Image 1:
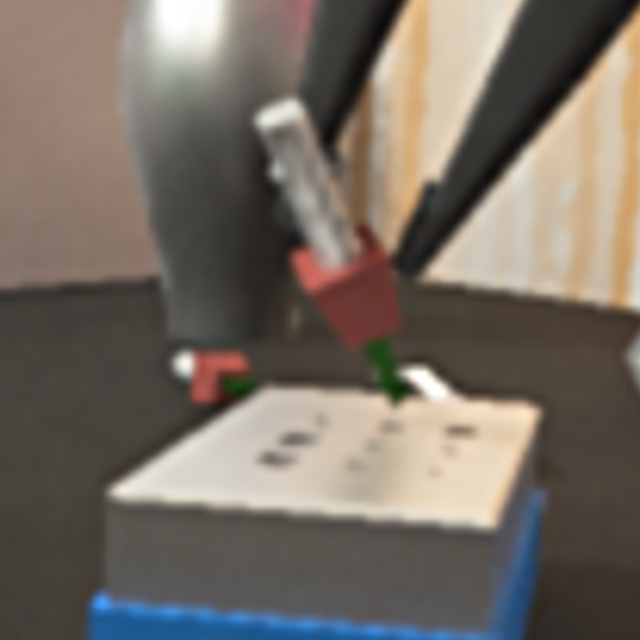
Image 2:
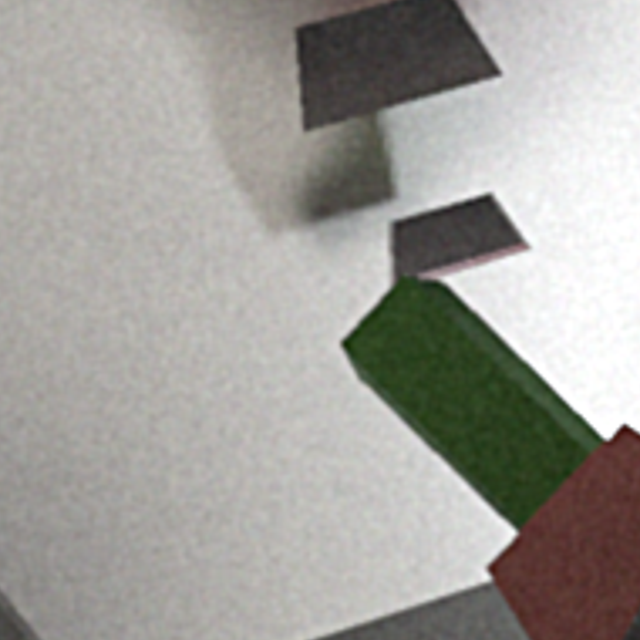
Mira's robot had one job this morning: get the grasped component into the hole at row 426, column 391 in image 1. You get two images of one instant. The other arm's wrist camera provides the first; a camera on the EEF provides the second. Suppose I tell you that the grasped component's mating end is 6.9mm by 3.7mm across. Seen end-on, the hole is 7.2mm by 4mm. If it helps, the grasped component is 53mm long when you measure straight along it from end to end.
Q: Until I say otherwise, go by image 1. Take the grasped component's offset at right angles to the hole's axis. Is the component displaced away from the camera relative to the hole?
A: Yes
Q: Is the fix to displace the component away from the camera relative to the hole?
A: No
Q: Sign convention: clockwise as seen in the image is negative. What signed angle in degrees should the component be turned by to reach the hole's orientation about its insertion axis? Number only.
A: -20
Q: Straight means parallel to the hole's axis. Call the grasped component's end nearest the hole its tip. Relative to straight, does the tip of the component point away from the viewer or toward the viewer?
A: away
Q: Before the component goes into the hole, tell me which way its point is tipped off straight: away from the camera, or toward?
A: Away
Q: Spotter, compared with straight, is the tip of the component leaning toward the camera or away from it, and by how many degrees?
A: Away from the camera, 23°
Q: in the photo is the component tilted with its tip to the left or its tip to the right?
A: right
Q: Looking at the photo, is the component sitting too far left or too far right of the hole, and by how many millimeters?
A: Too far right, 1 mm
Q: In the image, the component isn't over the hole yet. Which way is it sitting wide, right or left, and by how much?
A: Right, 1 mm
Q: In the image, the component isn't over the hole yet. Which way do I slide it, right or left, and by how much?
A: Left, 1 mm
